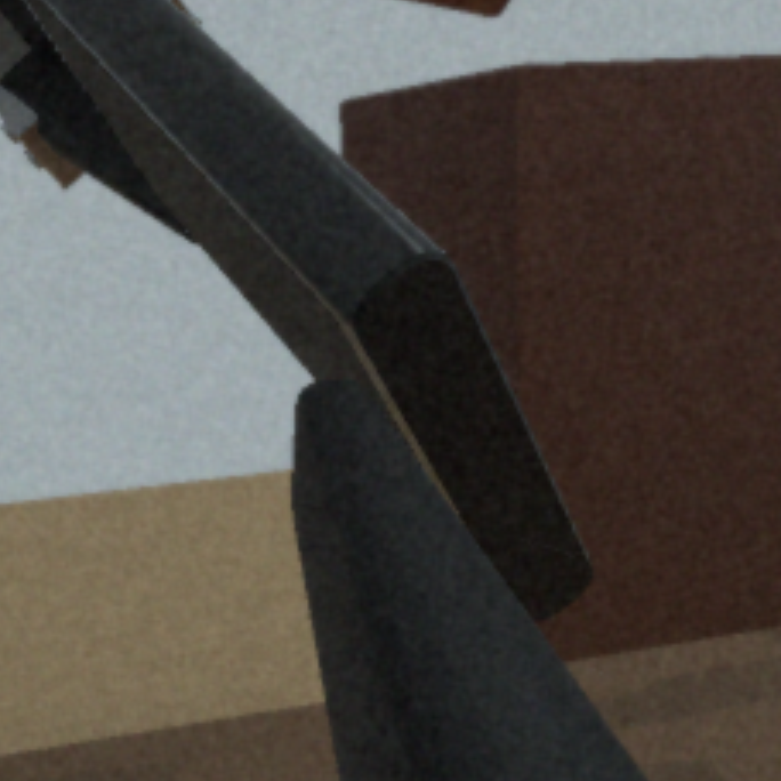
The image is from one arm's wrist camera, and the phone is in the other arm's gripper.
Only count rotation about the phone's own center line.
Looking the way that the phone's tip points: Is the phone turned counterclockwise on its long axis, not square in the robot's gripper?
Yes

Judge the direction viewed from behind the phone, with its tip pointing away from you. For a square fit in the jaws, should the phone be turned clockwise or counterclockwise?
Clockwise

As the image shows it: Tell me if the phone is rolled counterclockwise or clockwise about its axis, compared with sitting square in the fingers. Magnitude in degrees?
Clockwise, 5°

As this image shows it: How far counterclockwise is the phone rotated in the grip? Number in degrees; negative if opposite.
-5
